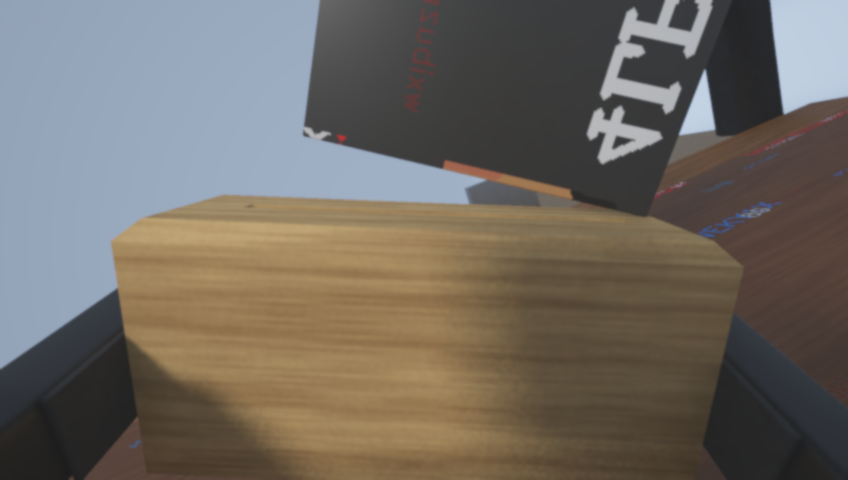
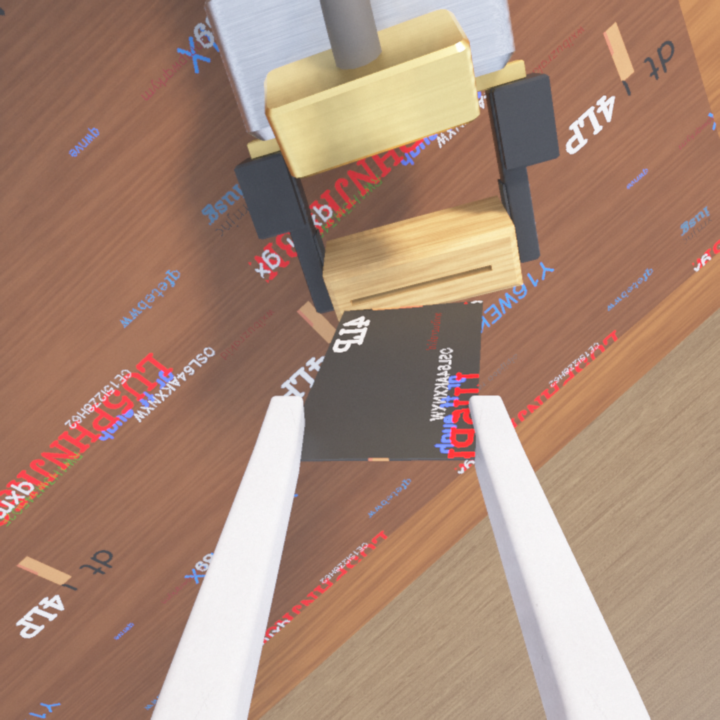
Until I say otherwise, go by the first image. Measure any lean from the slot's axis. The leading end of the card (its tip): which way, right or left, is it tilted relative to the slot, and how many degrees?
Left, 10.6°

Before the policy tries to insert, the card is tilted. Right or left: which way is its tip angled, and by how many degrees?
Left, 10.6 degrees

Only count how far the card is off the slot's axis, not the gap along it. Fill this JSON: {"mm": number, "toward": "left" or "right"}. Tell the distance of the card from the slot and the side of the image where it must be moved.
{"mm": 4.7, "toward": "left"}

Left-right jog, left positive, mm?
4.7 mm

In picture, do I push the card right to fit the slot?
No

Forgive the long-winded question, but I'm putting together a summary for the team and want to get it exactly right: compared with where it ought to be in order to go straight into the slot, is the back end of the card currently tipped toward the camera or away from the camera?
Toward

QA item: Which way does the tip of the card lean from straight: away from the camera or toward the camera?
The tip leans 2.7° away from the camera.

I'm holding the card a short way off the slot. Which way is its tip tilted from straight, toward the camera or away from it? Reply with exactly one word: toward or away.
away

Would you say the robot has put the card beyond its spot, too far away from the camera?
Yes

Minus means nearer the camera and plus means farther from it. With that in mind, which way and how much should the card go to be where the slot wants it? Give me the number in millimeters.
-5.3 mm
